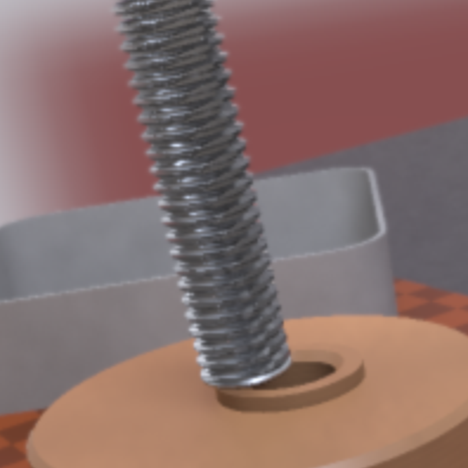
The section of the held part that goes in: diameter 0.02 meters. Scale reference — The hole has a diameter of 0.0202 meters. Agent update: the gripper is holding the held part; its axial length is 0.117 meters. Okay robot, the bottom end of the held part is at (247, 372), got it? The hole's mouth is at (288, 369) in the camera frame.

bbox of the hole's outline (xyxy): [241, 352, 334, 386]
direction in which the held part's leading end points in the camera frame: [0.17, 0.87, 0.47]
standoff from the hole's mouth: 2 mm
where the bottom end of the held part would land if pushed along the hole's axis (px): (249, 381)
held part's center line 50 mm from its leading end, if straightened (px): (200, 130)

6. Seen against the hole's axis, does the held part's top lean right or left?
left
